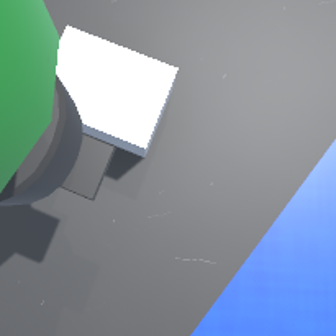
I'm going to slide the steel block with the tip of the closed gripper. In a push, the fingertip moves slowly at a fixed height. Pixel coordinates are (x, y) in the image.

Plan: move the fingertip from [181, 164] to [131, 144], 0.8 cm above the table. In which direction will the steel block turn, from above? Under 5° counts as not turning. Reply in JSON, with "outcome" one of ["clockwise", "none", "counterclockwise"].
{"outcome": "clockwise"}
